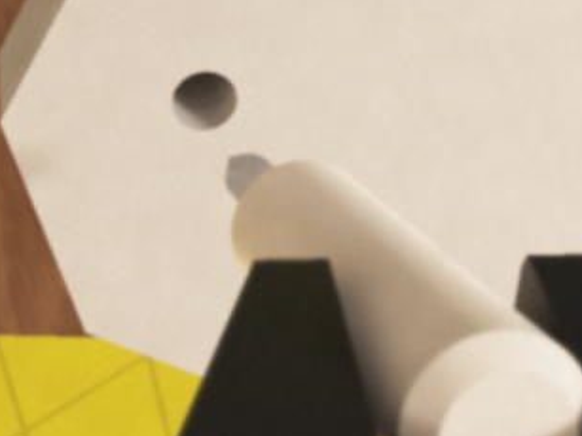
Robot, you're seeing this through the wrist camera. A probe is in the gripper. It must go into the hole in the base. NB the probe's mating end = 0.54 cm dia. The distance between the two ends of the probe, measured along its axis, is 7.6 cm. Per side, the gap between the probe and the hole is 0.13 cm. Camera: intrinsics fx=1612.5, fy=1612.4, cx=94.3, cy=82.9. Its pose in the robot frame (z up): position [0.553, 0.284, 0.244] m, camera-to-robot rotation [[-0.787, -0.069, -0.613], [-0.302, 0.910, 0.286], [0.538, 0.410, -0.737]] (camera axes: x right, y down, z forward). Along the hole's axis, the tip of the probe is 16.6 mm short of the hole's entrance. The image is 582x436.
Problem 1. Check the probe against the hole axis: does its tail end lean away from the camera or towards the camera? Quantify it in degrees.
13 deg towards
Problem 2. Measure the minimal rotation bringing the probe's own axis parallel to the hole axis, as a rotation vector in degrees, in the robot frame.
[-14, 0, 7]
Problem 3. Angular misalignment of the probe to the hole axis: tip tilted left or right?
Left
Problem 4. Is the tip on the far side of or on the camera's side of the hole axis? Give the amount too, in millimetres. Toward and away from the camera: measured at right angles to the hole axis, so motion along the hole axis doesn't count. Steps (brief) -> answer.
Tip at (231, 159), hole at (204, 101)
Gap along the axis ≈ 16.6 mm
Pushed straight in, it lands at (211, 91)
Its miss has a component of 7.3 px towards the camera
Scale that way ≈ 7.34 px/mm
Offset = 7.3 / 7.34 = 1.0 mm
Final answer: 1.0 mm to the camera's side
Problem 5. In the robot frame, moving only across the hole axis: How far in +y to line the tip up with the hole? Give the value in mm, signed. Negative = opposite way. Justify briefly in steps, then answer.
Move right ≈ -1.2 mm, along [-0.70, -0.56, 0.45]
Move away from the camera ≈ 1.0 mm, along [-0.55, 0.82, 0.17]
y: -1.2 × -0.56 + 1.0 × 0.82 = 1.5 mm
Final answer: 1.5
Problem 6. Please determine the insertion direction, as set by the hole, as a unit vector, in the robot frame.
[-0.46, -0.13, -0.88]
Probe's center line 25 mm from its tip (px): (293, 222)
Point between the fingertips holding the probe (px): (414, 329)
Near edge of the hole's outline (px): (196, 72)
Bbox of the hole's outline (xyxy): [171, 71, 237, 130]
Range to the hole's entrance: 19.4 cm
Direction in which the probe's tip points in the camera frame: [-0.16, -0.20, 0.97]
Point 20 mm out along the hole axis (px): (227, 185)
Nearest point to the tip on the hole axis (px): (223, 169)
